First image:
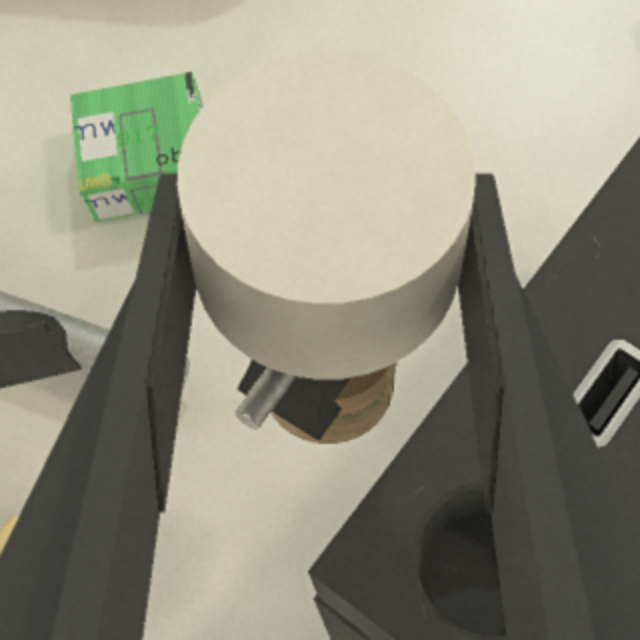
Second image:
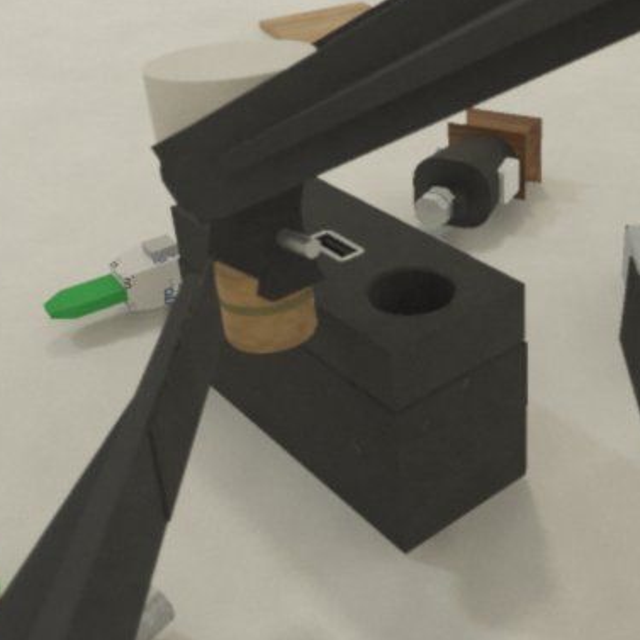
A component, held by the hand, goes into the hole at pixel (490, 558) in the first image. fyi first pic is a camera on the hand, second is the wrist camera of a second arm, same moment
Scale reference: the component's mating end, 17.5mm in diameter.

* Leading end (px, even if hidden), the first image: x=328, y=383
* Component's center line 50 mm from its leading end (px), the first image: x=326, y=185
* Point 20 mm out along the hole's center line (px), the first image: x=494, y=513
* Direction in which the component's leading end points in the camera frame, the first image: [0.00, 0.53, 0.85]
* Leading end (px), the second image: x=272, y=331
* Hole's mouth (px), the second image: x=411, y=289
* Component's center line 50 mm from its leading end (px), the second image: x=232, y=75
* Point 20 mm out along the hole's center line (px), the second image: x=406, y=202
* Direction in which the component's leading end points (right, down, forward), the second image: [0.07, 0.90, 0.43]
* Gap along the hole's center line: 1 mm
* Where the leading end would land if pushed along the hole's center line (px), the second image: x=272, y=335
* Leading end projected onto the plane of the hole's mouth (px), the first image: x=328, y=386
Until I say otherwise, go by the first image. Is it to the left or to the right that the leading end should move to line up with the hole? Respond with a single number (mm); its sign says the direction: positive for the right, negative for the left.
18
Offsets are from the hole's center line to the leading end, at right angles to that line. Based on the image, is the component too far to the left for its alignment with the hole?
Yes
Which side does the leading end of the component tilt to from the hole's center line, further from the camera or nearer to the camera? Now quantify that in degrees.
Nearer, 2°
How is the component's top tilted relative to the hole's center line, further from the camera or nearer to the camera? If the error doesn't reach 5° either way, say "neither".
neither
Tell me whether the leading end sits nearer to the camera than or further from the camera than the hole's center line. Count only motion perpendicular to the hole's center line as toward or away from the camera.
Further
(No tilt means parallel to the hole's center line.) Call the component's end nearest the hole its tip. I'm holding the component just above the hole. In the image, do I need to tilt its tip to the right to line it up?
Yes
